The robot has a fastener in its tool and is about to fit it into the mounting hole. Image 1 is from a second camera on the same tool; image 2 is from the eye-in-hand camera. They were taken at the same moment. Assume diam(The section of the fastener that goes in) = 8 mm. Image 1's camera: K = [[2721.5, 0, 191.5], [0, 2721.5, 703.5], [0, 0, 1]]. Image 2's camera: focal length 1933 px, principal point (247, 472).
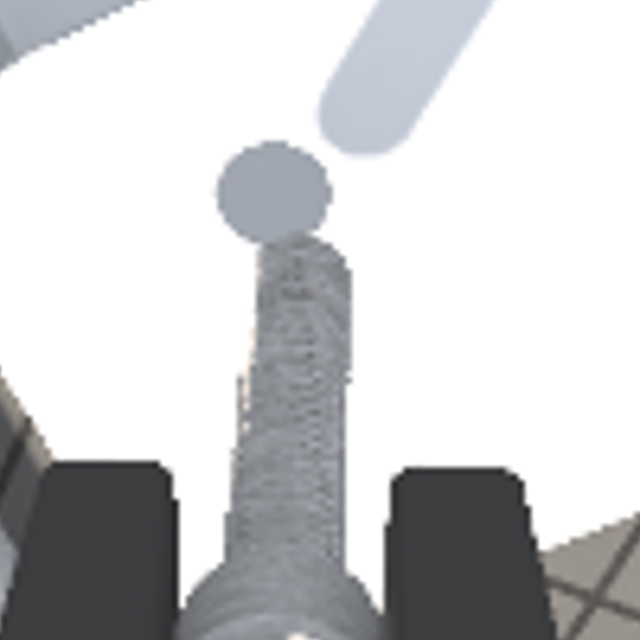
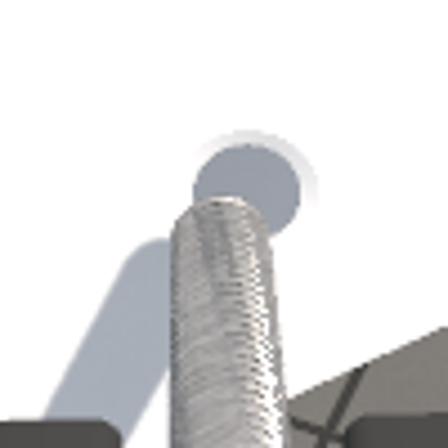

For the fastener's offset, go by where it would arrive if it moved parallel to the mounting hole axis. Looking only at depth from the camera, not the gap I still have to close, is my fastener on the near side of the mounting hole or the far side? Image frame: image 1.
It's on the far side.
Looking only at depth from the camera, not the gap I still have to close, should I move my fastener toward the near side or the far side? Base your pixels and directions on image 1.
Toward the near side.
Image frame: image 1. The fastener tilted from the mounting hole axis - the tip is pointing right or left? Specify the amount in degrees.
1° right
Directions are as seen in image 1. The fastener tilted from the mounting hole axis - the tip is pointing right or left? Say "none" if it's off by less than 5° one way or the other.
none
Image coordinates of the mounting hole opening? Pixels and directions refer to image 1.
(273, 199)
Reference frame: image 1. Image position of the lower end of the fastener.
(299, 279)
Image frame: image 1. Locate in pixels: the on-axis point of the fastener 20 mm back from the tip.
(291, 422)
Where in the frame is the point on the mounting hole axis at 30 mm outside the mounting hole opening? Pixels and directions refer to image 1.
(264, 404)
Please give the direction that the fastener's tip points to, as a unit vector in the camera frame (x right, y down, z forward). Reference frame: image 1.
[0.06, -0.61, 0.79]
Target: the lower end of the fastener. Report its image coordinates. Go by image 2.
(221, 239)
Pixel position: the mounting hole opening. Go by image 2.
(246, 199)
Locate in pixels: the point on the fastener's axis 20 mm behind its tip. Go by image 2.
(226, 365)
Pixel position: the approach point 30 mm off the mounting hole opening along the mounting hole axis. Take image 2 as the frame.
(253, 379)
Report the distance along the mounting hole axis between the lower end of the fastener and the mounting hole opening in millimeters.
10.3 mm
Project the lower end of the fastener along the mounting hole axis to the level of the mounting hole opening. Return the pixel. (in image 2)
(220, 185)
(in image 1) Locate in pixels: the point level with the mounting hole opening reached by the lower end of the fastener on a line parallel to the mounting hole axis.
(301, 214)
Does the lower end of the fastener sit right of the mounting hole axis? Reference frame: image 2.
no
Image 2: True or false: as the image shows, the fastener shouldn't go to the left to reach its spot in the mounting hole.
True
